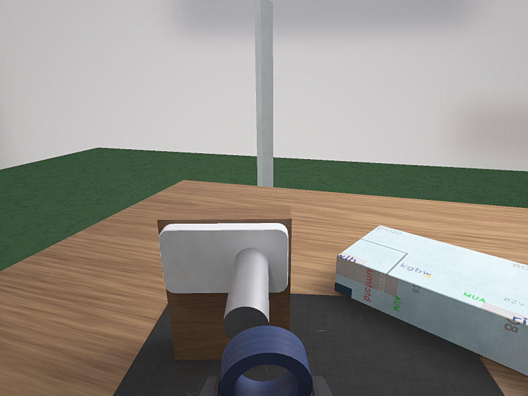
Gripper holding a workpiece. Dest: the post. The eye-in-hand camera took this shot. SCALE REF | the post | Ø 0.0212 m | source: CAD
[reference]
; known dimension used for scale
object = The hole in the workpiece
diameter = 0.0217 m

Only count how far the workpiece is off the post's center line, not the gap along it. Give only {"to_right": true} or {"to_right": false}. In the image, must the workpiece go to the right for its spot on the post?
{"to_right": false}

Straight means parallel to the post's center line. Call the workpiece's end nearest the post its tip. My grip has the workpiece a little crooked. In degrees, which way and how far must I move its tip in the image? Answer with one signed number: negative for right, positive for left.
-4°

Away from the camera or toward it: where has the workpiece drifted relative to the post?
Toward it

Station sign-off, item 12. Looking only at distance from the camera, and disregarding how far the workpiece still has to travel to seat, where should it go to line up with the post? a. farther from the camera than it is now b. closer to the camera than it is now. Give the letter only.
a

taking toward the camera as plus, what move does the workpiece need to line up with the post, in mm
-6.9 mm
